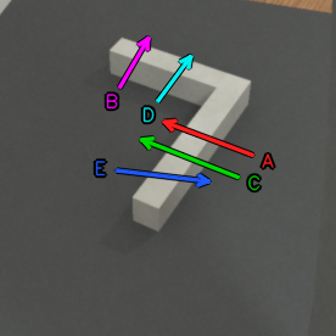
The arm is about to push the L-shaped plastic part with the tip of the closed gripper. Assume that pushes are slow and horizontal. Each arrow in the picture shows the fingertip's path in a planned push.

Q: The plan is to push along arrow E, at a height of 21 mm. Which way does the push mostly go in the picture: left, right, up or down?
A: right

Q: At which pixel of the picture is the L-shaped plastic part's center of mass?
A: [183, 115]

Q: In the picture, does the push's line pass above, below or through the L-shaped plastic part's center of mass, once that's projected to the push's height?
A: Below it

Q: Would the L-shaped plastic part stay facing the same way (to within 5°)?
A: No.
